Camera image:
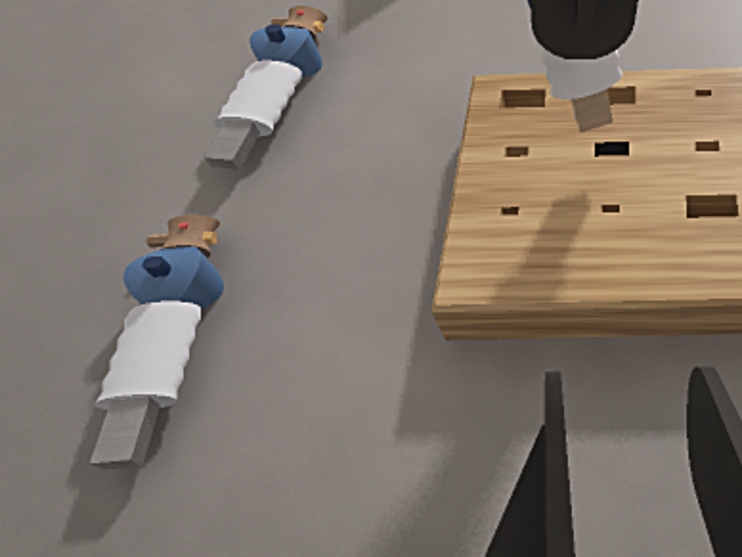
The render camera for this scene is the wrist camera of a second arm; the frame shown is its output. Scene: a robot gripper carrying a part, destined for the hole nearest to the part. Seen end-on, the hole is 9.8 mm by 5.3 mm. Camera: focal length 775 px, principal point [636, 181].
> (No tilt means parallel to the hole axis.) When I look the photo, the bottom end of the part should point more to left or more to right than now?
left

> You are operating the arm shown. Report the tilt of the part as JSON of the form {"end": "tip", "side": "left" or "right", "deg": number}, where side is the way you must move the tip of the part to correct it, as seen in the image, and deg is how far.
{"end": "tip", "side": "left", "deg": 3}

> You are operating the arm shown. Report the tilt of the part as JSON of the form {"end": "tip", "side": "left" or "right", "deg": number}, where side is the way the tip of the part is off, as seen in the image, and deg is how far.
{"end": "tip", "side": "right", "deg": 3}

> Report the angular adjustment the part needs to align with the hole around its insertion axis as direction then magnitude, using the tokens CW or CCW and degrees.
CW 19

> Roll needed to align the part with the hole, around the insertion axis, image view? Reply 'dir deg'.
cw 19

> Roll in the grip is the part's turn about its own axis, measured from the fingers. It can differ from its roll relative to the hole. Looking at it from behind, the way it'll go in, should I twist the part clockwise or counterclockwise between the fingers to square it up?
clockwise

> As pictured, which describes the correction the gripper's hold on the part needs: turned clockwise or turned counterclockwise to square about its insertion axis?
It needs to be turned clockwise.

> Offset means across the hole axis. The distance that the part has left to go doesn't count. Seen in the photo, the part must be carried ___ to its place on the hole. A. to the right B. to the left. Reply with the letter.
A

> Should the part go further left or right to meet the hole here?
right
